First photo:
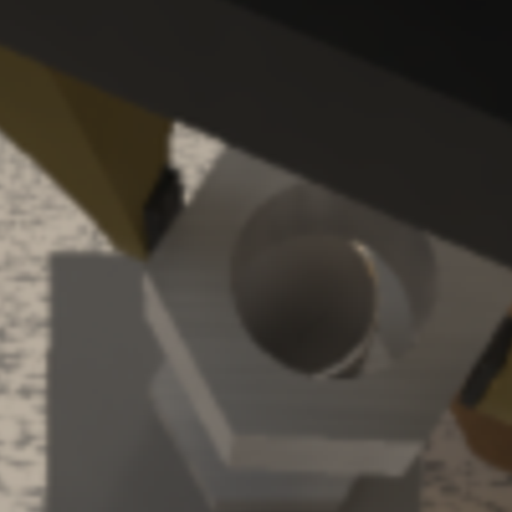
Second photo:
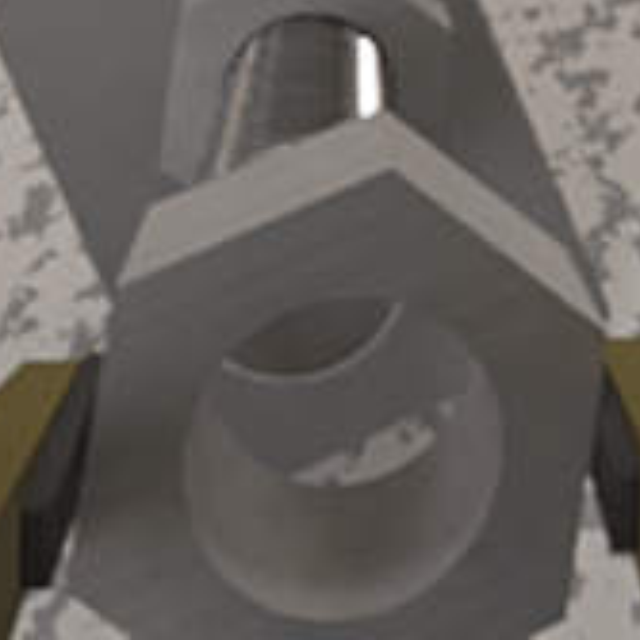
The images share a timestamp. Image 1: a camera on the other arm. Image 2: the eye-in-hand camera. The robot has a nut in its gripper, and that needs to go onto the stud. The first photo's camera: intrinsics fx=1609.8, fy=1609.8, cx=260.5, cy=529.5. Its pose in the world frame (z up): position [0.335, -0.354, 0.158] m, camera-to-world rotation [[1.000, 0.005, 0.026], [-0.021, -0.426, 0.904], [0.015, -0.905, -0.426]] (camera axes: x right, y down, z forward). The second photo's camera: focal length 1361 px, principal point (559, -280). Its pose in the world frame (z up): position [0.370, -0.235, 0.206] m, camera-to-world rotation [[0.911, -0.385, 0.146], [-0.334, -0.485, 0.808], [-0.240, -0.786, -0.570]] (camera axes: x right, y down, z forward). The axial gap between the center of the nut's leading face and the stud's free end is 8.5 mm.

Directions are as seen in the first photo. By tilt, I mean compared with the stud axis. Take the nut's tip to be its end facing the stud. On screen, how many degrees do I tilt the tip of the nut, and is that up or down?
2°, up

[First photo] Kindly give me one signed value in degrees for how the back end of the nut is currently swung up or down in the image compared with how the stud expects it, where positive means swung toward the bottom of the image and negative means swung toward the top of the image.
-2°

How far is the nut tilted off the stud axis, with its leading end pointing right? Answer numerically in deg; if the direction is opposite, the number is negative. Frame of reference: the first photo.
-2

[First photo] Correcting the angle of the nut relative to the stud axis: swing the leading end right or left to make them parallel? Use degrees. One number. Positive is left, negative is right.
-2

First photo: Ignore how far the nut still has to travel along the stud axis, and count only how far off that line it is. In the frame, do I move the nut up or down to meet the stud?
up

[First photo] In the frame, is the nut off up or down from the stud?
down

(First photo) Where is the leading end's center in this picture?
(318, 325)

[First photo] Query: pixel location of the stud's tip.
(295, 297)

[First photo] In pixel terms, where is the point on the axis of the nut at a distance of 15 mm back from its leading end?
(329, 291)

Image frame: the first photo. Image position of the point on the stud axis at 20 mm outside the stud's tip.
(303, 255)

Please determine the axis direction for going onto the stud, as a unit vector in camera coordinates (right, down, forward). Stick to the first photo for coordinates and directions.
[-0.03, 0.11, 0.99]

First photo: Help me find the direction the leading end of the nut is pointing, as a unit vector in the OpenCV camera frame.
[-0.05, 0.15, 0.99]

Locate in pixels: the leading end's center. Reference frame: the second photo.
(342, 349)

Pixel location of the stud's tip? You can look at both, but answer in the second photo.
(294, 266)

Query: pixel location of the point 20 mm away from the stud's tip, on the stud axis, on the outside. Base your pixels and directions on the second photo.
(285, 361)

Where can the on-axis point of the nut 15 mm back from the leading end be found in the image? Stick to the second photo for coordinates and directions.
(344, 424)

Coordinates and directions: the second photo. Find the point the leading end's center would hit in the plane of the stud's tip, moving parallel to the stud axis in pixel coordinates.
(342, 309)

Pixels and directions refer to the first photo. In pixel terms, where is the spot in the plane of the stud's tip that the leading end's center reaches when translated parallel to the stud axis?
(314, 340)
